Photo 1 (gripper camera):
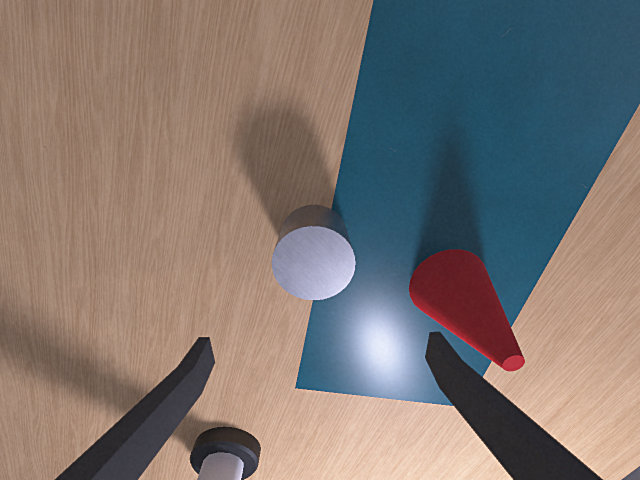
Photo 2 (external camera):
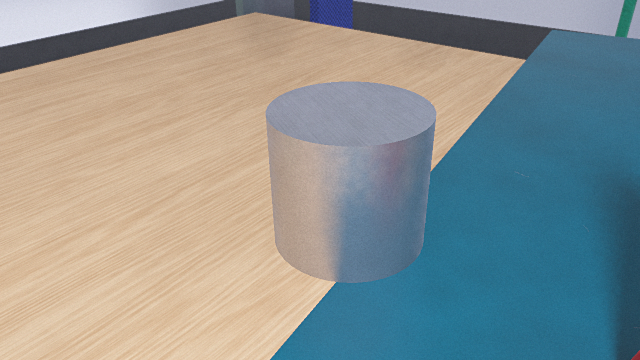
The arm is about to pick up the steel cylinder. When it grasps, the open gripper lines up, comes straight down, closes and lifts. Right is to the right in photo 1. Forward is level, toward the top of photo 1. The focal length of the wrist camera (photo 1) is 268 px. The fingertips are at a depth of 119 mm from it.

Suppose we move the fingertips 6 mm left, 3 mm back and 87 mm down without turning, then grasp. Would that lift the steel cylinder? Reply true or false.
true

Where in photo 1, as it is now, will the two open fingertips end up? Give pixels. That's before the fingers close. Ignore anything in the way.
(246, 263) and (373, 260)

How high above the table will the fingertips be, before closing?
53 mm
